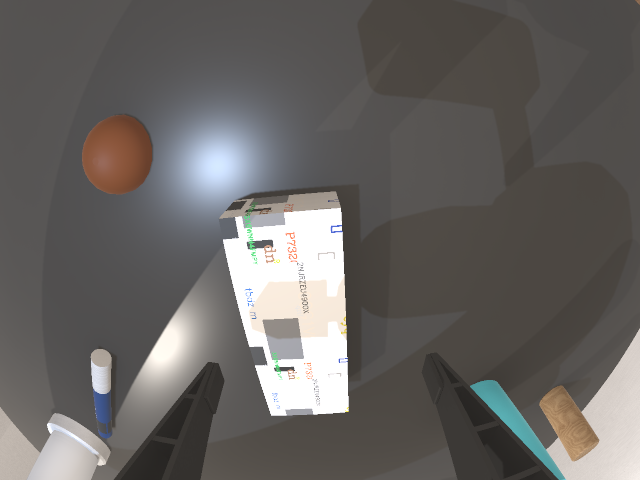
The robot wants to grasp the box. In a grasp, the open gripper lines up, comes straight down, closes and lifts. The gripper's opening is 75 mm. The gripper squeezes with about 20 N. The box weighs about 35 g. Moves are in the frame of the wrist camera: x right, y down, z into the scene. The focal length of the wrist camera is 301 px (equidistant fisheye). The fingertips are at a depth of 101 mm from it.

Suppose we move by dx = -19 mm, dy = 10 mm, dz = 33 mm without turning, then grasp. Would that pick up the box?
No
